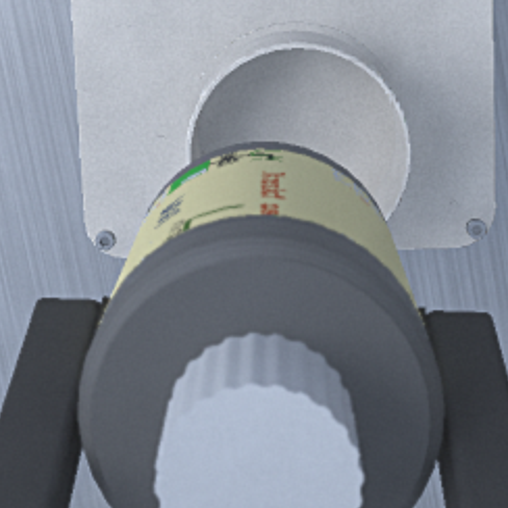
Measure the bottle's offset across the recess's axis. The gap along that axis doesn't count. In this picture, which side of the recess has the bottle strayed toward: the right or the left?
It has strayed toward the left.

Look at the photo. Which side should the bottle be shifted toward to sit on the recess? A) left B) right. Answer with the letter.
B

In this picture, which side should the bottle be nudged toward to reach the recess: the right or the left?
It should be nudged toward the right.

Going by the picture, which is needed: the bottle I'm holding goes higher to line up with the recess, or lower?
higher

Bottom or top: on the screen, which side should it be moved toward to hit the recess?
top

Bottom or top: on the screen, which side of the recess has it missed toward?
bottom
